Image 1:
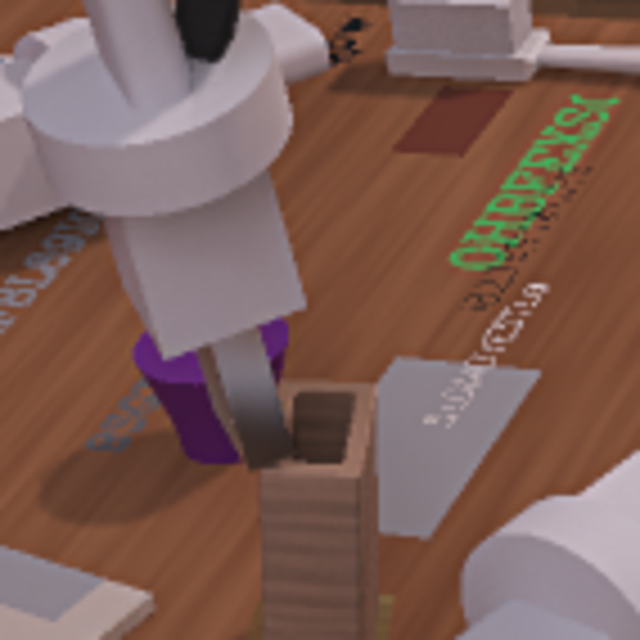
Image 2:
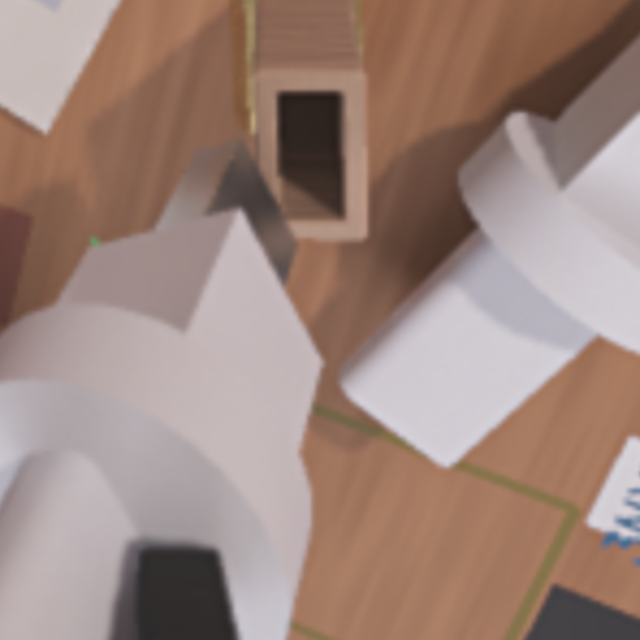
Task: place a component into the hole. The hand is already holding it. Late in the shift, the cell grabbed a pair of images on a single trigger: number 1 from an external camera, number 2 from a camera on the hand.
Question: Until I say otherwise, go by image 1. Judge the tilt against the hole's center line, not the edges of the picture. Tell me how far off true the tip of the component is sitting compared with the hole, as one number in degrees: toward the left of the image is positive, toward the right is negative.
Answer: -12°

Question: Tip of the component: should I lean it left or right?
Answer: Left.

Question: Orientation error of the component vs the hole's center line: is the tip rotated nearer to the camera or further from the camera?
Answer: further

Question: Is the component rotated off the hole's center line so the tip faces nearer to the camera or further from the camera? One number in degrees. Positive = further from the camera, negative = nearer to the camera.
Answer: 3

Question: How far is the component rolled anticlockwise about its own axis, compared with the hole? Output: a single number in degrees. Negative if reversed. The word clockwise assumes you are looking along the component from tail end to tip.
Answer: 24

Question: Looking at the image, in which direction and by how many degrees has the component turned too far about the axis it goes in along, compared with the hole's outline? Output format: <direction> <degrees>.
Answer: counterclockwise 24

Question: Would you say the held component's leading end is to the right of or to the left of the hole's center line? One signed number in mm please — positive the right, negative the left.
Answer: -7.7

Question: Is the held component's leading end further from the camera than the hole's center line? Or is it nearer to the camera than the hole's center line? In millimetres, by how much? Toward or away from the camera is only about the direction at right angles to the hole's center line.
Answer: 3.3 mm nearer

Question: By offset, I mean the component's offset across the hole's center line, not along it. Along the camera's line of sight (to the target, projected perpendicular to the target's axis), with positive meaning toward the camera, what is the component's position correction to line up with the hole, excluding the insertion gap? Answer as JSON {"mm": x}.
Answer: {"mm": -3.3}
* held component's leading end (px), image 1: [255, 434]
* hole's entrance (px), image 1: [318, 425]
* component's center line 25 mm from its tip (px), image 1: [204, 264]
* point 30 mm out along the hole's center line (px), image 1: [314, 208]
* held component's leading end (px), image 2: [248, 195]
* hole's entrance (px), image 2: [310, 158]
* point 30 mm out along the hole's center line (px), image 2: [320, 308]
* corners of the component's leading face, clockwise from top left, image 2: [199, 150], [242, 137], [297, 240], [253, 251]
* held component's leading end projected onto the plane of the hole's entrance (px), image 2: [248, 191]
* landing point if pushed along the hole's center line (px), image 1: [255, 441]

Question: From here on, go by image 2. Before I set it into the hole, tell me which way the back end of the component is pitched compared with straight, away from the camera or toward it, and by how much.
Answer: Away from the camera by 5°

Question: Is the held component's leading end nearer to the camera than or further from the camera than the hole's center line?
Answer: further

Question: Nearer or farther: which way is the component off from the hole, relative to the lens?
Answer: Farther

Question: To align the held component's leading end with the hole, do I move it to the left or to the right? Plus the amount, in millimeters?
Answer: 7.1 mm right

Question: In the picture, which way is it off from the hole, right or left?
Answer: left
